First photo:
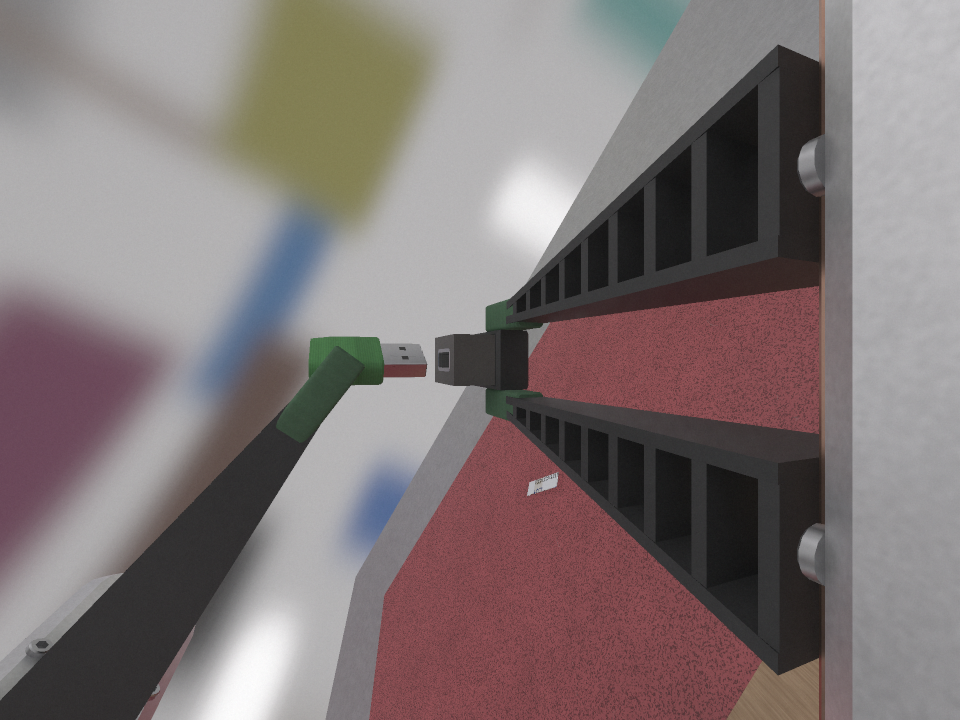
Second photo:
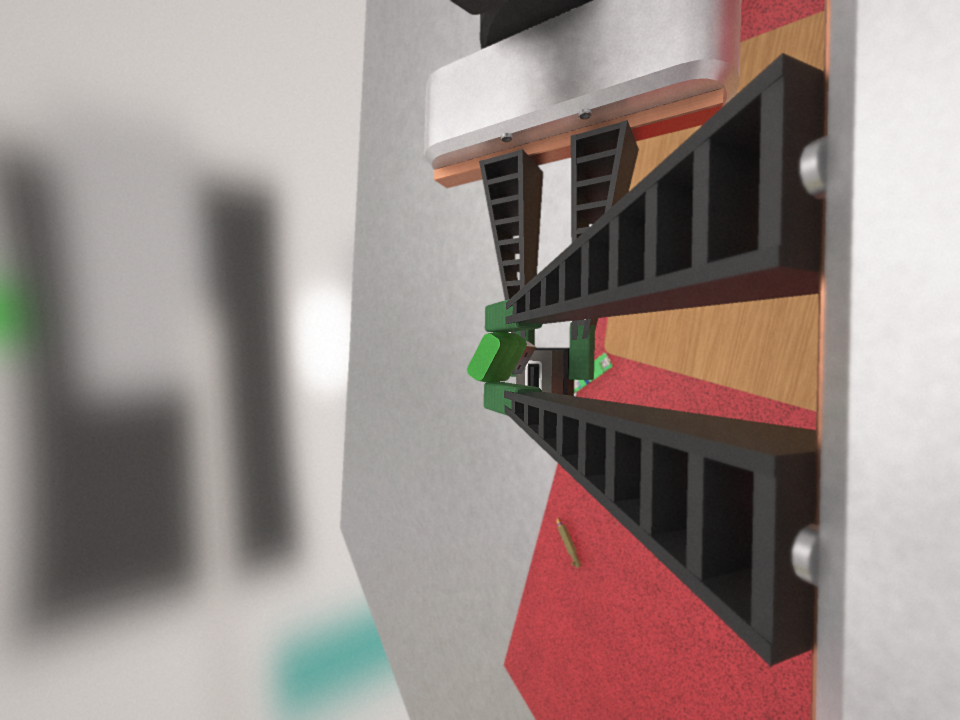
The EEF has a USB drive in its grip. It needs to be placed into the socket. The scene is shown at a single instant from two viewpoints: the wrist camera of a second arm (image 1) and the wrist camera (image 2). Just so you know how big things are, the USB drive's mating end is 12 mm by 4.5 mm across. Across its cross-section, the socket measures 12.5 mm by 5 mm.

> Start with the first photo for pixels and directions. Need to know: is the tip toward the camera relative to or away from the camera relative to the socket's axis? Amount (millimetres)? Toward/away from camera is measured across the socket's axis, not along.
toward, 8.4 mm
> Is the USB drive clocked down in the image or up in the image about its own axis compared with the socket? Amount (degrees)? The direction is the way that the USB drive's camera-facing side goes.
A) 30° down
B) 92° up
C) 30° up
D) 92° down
A
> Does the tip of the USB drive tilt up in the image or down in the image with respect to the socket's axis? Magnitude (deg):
0°
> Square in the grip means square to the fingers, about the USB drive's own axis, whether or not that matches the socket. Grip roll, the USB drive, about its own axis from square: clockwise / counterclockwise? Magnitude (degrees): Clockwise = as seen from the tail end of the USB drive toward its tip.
clockwise, 30°
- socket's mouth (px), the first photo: (443, 359)
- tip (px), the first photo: (422, 359)
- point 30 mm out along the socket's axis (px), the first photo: (344, 359)
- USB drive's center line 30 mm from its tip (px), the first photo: (311, 359)
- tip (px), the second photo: (524, 357)
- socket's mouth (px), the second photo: (533, 379)
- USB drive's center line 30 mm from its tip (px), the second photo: (483, 357)
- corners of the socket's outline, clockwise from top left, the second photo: (527, 363), (539, 363), (539, 395), (527, 394)
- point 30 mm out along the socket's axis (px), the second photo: (496, 382)
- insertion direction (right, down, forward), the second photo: [0.52, 0.00, 0.86]
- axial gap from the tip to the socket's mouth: 8.6 mm
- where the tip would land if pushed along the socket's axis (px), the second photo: (533, 357)
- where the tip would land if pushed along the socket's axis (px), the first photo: (451, 359)
